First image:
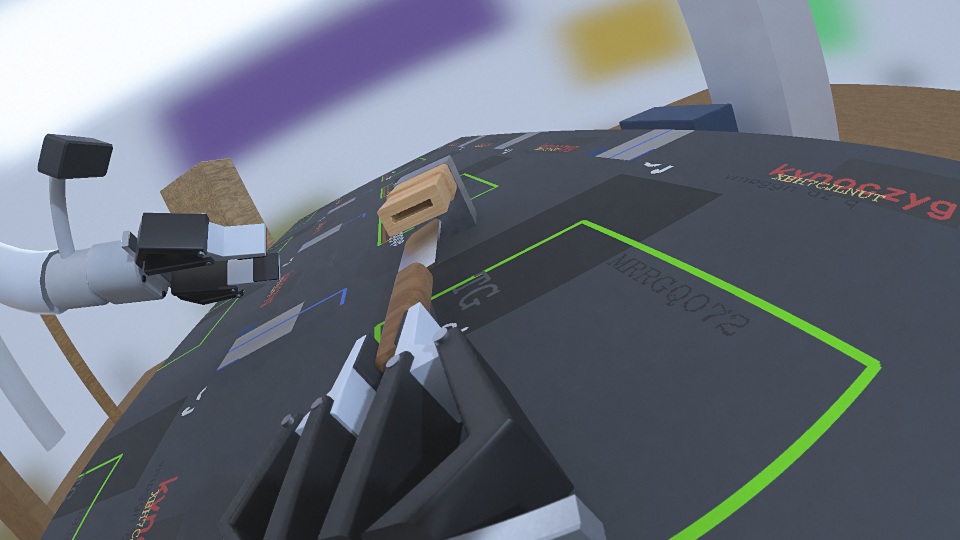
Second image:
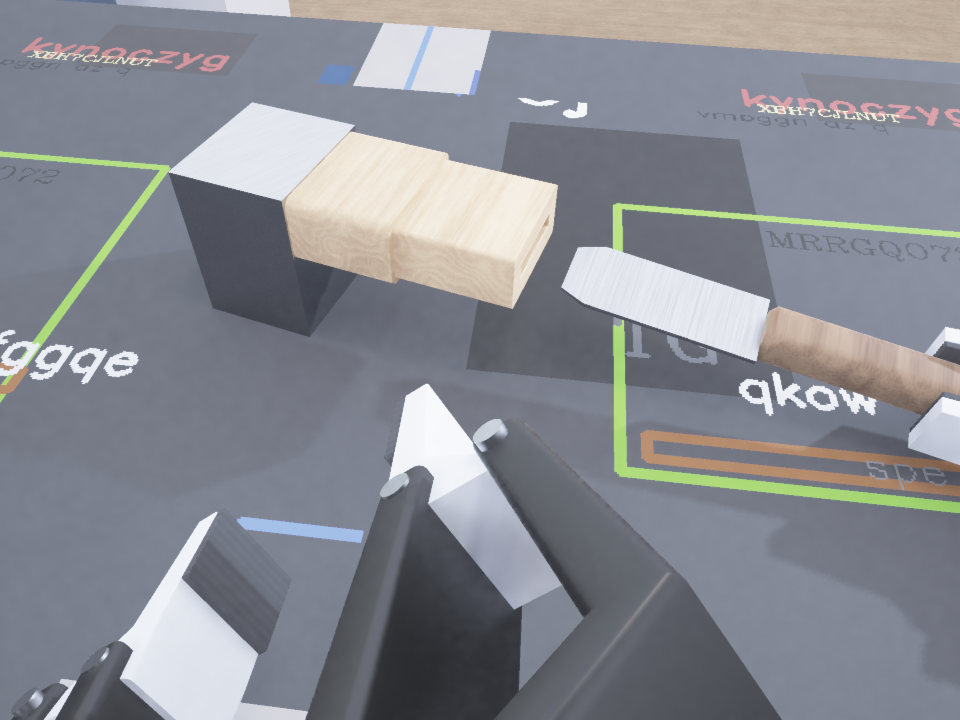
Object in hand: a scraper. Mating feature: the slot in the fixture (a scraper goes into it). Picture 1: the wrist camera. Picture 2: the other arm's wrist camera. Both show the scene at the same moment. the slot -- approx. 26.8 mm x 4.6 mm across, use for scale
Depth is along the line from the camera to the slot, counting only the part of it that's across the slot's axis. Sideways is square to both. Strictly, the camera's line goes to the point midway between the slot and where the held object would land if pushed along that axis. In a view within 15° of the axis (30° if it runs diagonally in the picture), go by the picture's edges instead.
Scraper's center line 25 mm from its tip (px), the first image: (421, 244)
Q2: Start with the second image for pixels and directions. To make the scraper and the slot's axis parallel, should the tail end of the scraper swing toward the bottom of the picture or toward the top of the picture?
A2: Up
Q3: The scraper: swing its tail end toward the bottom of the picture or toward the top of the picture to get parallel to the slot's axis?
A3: Up
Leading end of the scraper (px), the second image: (569, 267)
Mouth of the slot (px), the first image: (411, 211)
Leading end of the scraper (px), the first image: (424, 226)
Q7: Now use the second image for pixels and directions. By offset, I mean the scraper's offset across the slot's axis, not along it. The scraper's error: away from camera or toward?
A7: Away from the camera.
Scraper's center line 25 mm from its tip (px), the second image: (647, 293)
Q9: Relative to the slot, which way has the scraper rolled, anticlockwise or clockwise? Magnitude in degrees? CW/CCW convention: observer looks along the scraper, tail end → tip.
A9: 9.9° anticlockwise
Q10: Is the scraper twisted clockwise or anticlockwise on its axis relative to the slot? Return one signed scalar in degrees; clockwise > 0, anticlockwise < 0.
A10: -9.9
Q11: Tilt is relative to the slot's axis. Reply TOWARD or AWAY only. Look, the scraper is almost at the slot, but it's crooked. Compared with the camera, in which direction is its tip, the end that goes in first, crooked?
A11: TOWARD
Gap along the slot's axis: 10 mm
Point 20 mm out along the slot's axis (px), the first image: (406, 220)
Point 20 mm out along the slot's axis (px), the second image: (600, 261)
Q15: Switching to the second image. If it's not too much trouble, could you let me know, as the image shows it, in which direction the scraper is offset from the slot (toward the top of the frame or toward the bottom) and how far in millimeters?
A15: Toward the bottom of the frame, 4 mm
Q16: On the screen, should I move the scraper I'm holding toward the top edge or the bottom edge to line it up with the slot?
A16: top
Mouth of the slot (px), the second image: (535, 245)
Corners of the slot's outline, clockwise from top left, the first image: (390, 216), (429, 199), (433, 205), (394, 223)
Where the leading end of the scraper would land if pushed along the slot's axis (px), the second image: (538, 259)
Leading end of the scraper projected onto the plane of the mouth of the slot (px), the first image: (426, 221)
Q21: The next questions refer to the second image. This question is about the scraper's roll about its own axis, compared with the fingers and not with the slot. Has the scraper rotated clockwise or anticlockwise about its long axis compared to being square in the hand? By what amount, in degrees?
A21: 0.0°
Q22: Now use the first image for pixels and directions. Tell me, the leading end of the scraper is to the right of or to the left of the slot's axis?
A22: Right
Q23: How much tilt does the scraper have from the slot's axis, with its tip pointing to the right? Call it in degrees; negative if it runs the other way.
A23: -4.8
